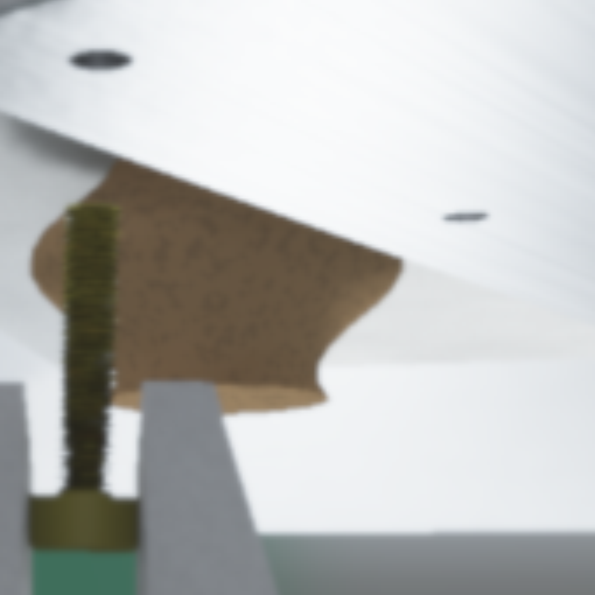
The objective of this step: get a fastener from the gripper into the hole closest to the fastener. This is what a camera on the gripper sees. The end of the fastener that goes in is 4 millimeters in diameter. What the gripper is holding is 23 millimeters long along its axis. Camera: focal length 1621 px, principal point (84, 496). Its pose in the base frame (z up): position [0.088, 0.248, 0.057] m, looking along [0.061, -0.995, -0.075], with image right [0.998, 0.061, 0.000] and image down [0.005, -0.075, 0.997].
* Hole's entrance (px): (100, 60)
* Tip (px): (92, 207)
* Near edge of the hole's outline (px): (101, 48)
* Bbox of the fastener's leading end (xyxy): [63, 201, 121, 213]
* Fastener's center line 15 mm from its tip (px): (86, 427)
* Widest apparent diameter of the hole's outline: 67 px
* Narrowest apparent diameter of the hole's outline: 23 px
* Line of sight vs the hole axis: 71 degrees
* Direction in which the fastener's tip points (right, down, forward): [0.03, -1.00, 0.03]
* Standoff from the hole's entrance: 9 mm
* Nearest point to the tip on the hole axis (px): (101, 194)
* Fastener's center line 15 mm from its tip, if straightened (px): (92, 426)
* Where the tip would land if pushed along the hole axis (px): (92, 78)

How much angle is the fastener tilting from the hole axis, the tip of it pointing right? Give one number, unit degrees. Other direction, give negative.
+2

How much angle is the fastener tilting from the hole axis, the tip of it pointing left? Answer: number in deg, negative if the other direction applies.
-2

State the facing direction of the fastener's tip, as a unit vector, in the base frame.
[0.03, 0.04, -1.00]

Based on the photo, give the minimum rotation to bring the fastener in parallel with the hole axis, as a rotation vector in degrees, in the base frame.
[-3, 1, 0]

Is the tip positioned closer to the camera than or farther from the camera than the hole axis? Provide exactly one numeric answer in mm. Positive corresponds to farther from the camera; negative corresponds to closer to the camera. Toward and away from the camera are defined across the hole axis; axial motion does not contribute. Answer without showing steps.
+4

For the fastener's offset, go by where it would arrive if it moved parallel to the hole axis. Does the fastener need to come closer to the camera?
Yes.

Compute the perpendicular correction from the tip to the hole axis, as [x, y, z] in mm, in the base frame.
[0.3, 3.5, 0.0]
